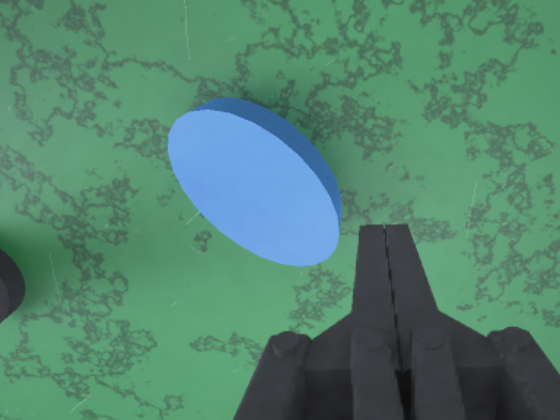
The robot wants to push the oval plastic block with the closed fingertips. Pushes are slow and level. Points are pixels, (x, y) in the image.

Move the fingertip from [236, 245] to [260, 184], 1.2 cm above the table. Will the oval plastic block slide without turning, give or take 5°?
Yes.

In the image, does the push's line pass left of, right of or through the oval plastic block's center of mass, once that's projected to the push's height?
Through it

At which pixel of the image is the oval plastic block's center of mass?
[263, 181]
